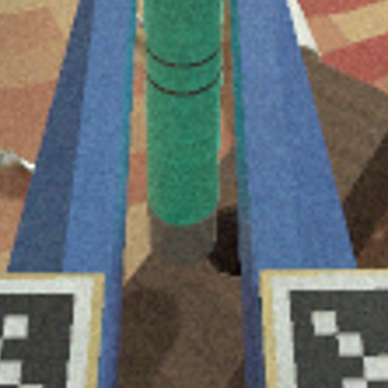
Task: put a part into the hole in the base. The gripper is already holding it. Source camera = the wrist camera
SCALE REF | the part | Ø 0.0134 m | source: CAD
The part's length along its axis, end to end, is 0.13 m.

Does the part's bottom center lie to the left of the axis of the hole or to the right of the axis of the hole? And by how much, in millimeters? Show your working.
Bottom at [182, 237], hole at [238, 240]
Gap along the axis ≈ 7.2 mm
Pushed straight in, it lands at [182, 260]
Its miss has a component of 55.6 px to the left
Scale that way ≈ 5.0 px/mm
Offset = 55.6 / 5.0 = 11.1 mm
Answer: 11.1 mm left
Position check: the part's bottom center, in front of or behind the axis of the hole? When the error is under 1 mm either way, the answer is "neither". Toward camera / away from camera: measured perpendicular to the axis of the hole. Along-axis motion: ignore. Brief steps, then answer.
Bottom at [182, 237], hole at [238, 240]
Gap along the axis ≈ 7.2 mm
Pushed straight in, it lands at [182, 260]
Its miss has a component of 21.5 px toward the viewer
Scale that way ≈ 4.59 px/mm
Offset = 21.5 / 4.59 = 4.7 mm
Answer: In front
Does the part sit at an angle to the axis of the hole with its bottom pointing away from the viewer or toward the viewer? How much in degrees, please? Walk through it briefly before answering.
If it were straight, the part would be seen about 35° from end-on
It's seen about 35° from end-on
Its rear end leans 35 - 35 = 0°
Answer: 0°
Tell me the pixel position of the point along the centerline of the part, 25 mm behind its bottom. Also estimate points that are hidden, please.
[182, 150]
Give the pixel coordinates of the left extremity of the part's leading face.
[153, 236]
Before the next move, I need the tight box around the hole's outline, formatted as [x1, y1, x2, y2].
[202, 208, 273, 273]
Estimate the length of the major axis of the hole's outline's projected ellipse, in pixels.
72
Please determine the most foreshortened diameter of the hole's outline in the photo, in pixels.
65
